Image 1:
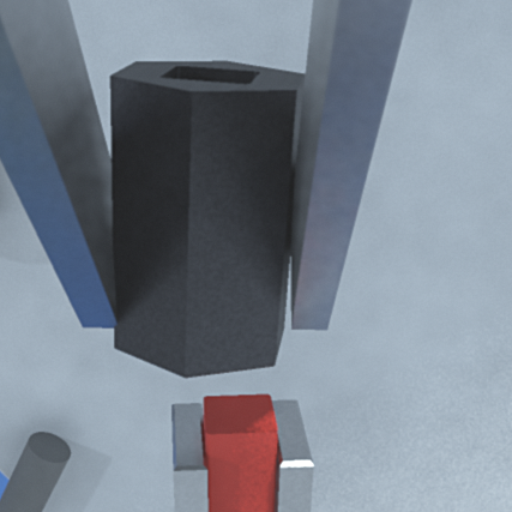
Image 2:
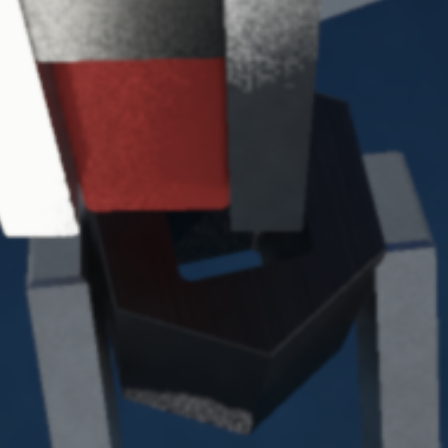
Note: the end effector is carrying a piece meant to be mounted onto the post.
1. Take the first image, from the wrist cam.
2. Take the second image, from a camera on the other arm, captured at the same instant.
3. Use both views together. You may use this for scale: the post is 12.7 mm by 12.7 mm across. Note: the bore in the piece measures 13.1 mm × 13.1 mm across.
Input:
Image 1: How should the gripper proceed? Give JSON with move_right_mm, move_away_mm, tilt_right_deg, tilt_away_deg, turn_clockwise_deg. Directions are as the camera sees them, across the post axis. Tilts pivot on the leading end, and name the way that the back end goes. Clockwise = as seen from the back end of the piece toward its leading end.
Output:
{"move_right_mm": 6.5, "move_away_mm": 0.3, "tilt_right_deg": -3, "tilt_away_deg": -4, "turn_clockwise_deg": -13}
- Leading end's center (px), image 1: (202, 339)
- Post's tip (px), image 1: (239, 413)
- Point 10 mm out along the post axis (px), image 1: (240, 365)
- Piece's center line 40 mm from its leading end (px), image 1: (210, 95)
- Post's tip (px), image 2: (157, 141)
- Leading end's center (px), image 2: (233, 203)
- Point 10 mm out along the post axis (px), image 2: (162, 184)
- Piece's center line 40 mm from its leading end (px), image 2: (218, 305)
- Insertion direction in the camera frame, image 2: [-0.01, -0.27, -0.96]
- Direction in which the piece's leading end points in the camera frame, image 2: [0.04, -0.21, -0.98]
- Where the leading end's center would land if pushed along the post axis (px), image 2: (231, 139)
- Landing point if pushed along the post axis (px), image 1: (203, 414)
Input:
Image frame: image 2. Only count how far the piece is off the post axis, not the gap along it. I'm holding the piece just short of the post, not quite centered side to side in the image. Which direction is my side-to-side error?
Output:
Rightward.
